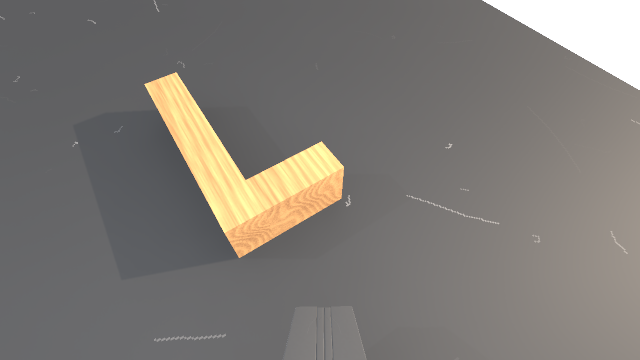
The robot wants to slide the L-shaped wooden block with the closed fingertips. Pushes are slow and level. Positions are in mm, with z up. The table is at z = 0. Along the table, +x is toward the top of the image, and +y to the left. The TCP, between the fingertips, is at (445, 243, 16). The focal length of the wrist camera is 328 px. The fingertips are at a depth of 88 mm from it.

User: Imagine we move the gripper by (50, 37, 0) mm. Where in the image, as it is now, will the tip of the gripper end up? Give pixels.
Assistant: (218, 184)

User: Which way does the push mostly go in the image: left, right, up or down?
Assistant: up

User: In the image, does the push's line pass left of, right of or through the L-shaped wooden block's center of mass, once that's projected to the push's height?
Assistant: Left of it

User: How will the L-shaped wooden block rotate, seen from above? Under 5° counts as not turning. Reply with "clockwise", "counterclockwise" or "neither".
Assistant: clockwise
